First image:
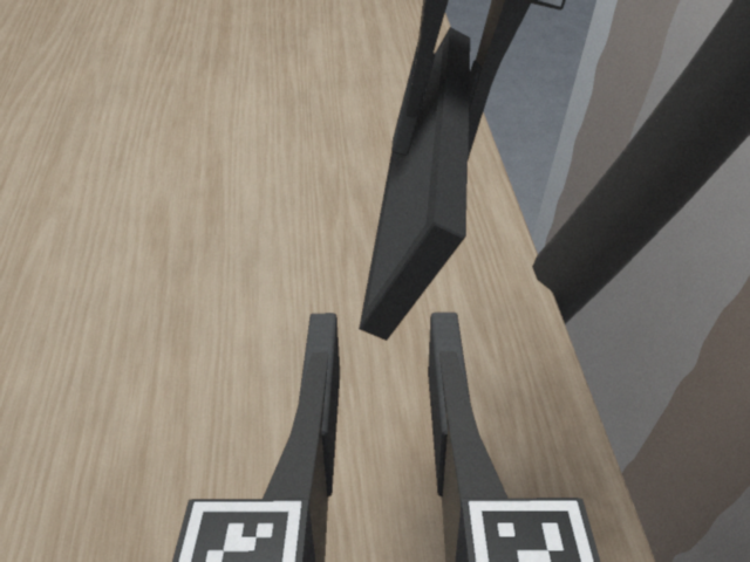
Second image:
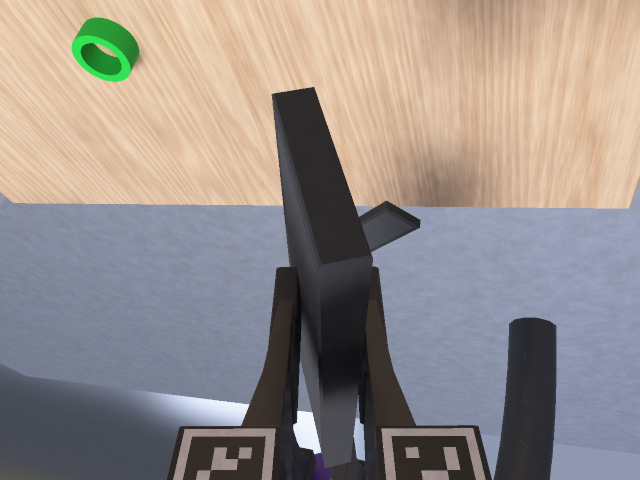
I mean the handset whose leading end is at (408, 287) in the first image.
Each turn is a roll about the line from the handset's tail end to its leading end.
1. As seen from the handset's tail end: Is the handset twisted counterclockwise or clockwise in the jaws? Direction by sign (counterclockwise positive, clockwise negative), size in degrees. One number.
+13
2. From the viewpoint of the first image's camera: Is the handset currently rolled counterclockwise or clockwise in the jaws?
Clockwise
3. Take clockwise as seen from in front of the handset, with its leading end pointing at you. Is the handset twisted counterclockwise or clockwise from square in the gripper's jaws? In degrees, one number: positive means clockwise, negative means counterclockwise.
+13
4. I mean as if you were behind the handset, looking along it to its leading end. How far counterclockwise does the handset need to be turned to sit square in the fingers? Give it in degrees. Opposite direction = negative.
-13
